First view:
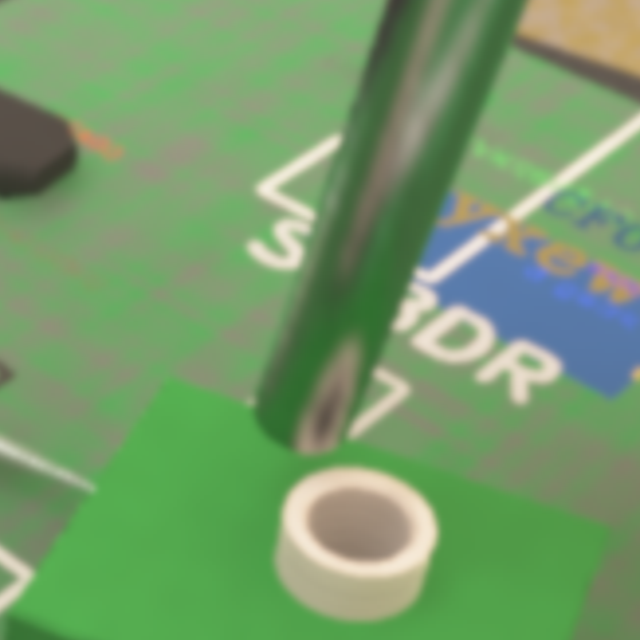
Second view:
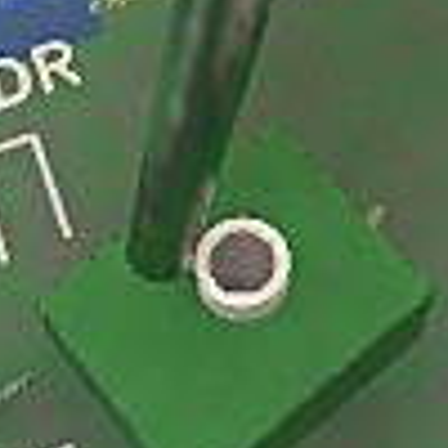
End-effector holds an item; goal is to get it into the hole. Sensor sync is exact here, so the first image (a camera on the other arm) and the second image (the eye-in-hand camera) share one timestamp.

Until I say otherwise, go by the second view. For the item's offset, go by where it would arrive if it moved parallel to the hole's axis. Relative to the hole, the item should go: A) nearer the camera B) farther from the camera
A
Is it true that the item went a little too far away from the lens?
Yes
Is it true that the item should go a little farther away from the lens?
No
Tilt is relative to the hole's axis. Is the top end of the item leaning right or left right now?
Right
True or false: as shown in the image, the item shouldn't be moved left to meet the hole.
True
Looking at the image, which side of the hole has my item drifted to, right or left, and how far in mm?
Left, 17 mm
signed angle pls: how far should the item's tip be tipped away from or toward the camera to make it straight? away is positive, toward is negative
-2°
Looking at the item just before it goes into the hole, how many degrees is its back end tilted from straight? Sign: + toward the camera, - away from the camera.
+2°
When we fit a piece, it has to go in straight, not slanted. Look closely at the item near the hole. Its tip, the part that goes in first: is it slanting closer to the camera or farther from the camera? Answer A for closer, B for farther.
B
